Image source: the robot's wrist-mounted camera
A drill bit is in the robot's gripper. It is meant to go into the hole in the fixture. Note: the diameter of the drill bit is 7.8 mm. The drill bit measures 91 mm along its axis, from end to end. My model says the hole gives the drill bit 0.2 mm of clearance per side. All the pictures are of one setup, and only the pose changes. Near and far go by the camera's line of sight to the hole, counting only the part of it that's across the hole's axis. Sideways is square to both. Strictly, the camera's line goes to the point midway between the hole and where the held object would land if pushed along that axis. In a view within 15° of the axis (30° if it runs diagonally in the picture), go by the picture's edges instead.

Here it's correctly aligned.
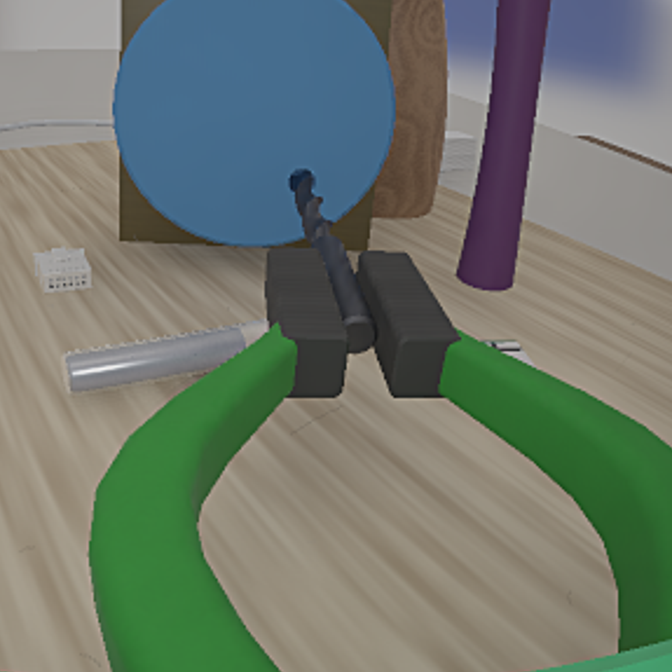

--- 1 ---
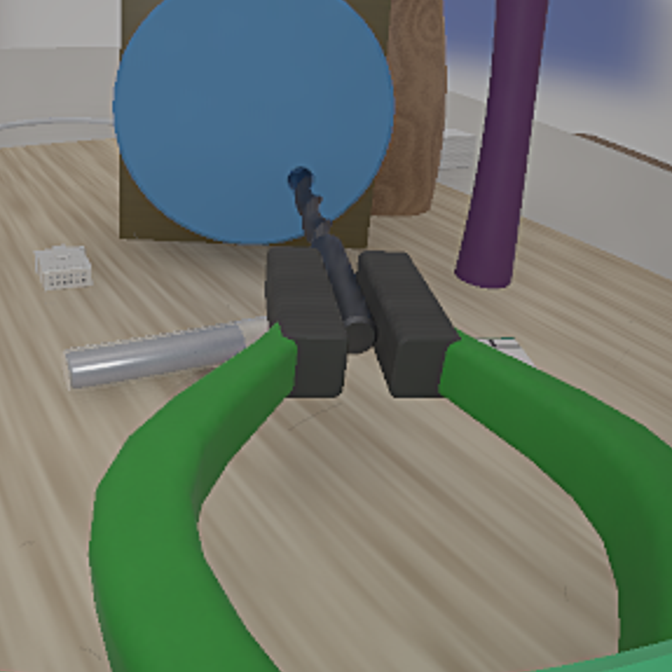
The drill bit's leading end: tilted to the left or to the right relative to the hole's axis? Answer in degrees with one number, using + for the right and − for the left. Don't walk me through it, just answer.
0
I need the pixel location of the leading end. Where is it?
(303, 186)

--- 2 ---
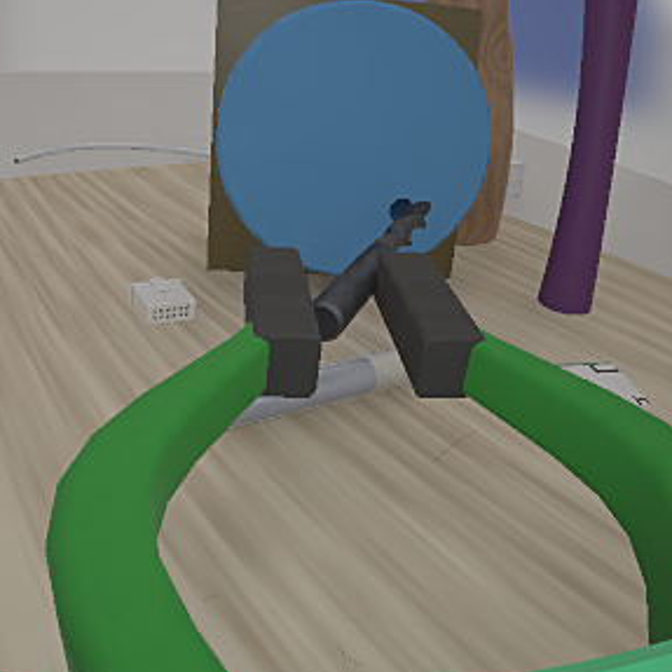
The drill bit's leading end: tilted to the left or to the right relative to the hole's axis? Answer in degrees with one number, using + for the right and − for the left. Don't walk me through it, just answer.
27
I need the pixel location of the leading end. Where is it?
(421, 211)

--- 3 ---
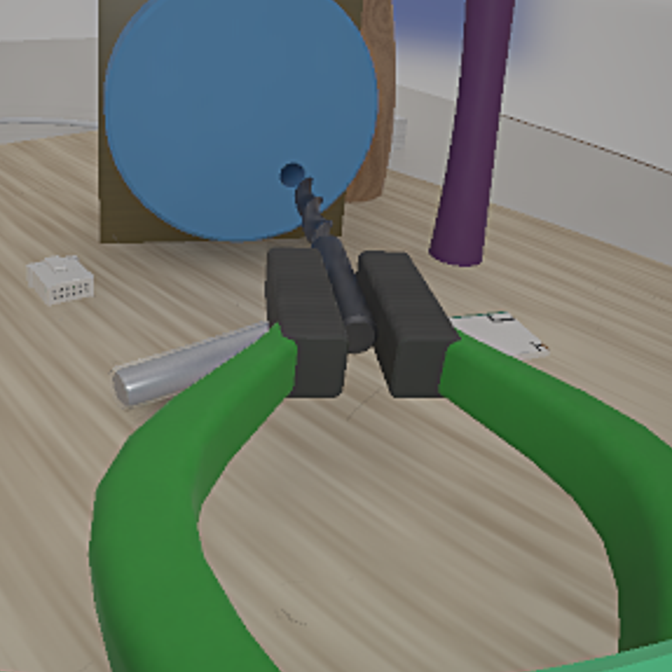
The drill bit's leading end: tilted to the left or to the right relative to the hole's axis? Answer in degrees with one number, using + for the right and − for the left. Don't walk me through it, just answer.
11
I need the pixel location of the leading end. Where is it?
(303, 187)

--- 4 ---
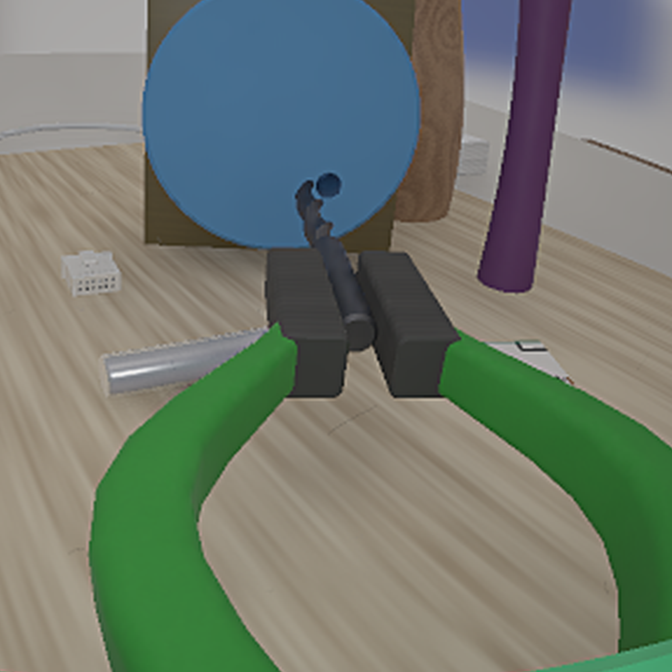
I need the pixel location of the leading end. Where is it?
(304, 190)

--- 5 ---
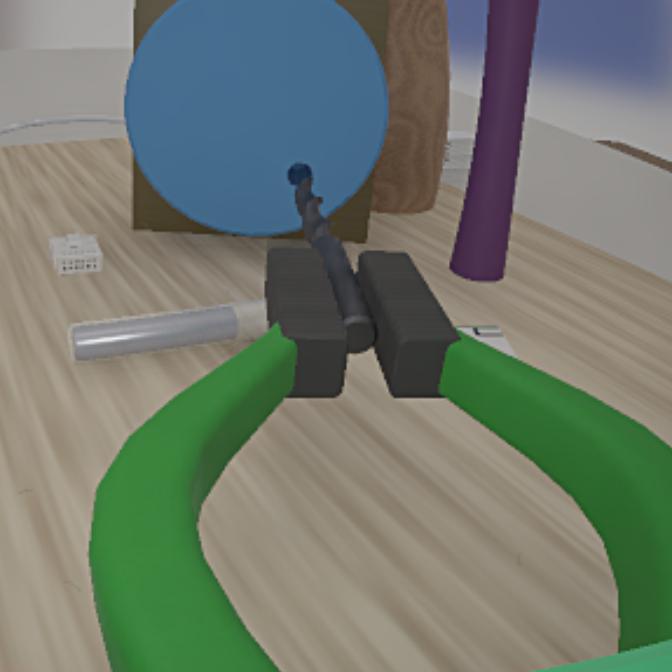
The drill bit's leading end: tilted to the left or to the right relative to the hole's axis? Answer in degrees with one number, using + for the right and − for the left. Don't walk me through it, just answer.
-3
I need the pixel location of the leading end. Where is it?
(303, 187)

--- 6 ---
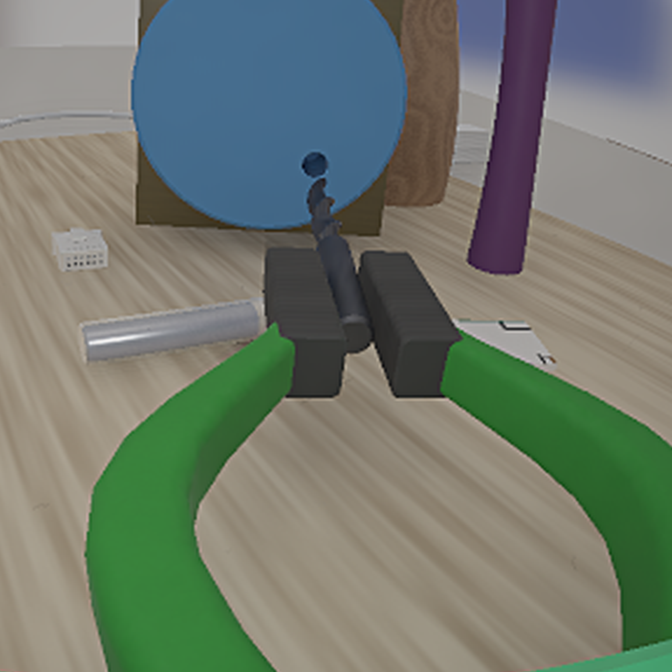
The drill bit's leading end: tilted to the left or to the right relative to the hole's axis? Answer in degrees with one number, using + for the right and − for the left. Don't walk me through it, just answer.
1
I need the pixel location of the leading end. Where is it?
(317, 188)
